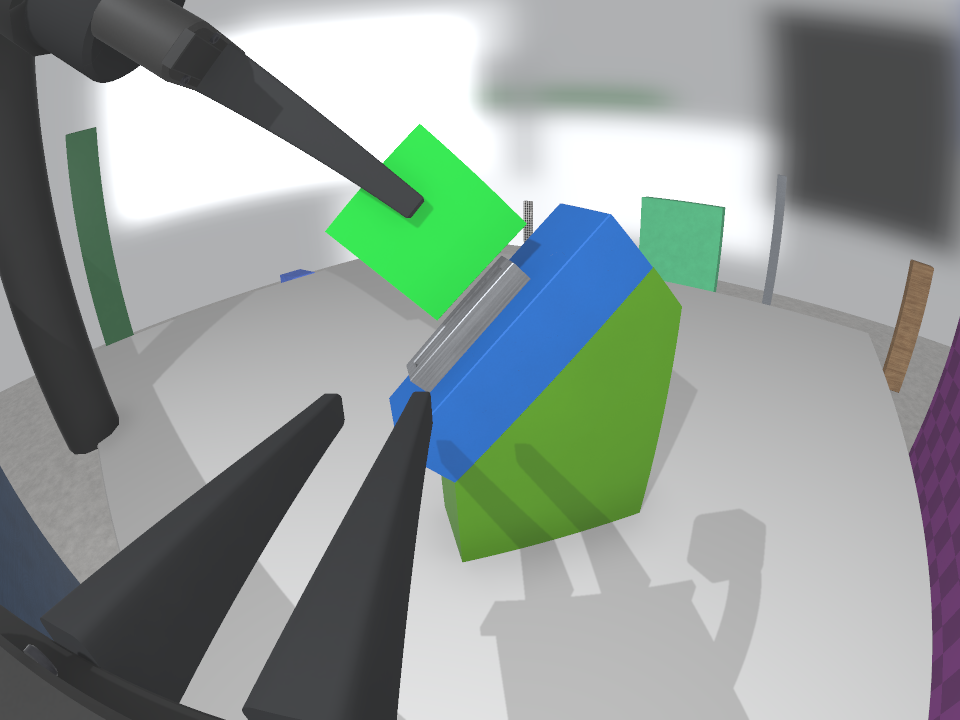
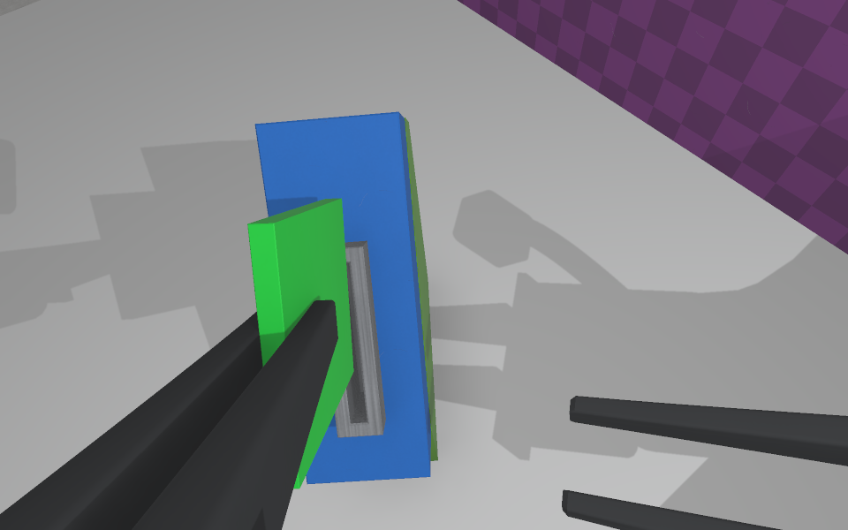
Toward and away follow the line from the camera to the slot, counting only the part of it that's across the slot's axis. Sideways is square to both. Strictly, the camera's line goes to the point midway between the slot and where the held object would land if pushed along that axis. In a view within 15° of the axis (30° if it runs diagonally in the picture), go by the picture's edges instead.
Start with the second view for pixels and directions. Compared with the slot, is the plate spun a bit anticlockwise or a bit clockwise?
clockwise
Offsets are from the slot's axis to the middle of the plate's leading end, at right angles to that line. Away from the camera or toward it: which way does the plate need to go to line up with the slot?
away
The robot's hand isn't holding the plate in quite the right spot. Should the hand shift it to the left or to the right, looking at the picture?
It should shift it to the right.
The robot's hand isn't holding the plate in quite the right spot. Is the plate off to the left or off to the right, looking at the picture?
It's off to the left.
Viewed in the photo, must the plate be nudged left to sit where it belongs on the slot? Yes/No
No
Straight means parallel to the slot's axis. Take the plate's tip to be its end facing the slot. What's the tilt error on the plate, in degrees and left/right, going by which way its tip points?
2° right
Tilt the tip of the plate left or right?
Left
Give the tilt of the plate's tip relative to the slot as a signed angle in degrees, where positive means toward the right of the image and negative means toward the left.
+2°
